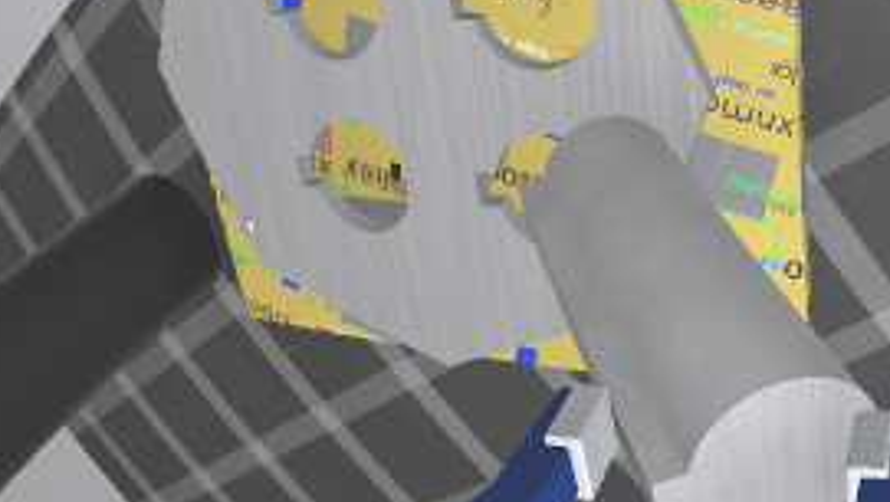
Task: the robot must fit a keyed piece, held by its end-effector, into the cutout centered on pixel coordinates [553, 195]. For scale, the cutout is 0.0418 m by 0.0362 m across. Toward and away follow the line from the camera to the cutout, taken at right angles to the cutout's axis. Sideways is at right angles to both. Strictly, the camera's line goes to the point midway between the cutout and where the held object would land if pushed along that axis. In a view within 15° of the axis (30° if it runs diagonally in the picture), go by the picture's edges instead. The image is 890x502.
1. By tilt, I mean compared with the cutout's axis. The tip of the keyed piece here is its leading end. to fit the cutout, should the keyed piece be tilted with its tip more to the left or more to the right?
right
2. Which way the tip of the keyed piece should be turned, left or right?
It should be turned to the right.
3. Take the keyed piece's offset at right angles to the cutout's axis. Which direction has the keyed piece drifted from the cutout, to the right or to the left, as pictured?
It has drifted to the right.
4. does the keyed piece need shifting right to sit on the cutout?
no
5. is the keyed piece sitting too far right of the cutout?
yes
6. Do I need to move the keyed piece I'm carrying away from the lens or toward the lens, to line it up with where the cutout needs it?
I need to move it away from the lens.
